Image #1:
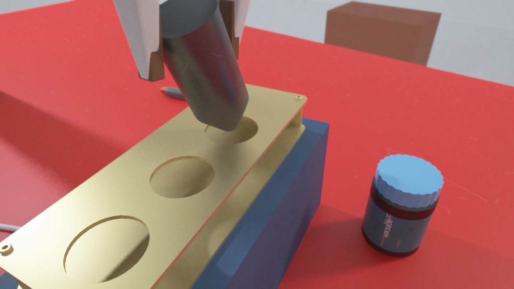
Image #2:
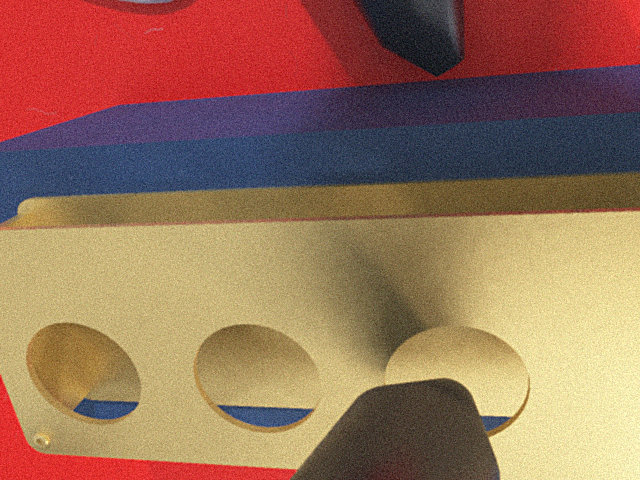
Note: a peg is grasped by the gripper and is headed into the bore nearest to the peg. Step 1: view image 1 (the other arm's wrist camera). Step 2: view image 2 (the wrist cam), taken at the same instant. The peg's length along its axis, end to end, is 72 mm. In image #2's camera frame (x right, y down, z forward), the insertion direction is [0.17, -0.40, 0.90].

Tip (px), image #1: (230, 124)
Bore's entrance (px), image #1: (231, 128)
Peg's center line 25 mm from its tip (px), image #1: (216, 94)
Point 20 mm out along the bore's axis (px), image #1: (228, 98)
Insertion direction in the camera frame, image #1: [0.03, 0.81, 0.58]
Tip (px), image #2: (450, 399)
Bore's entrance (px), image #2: (455, 386)
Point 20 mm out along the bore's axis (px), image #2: (460, 453)
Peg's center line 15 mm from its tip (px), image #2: (424, 443)
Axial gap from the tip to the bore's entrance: 4.1 mm
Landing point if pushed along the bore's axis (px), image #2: (449, 387)
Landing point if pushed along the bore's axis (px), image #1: (230, 130)
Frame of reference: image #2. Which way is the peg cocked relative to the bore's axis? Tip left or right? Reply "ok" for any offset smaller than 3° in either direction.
Right
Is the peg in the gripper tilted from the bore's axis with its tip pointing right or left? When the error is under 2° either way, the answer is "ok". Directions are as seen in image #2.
Right
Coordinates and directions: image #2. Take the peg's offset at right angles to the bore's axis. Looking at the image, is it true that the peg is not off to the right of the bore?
Yes
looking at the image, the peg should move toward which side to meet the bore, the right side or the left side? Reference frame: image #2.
the right side
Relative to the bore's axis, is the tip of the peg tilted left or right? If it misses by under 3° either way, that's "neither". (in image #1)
Right
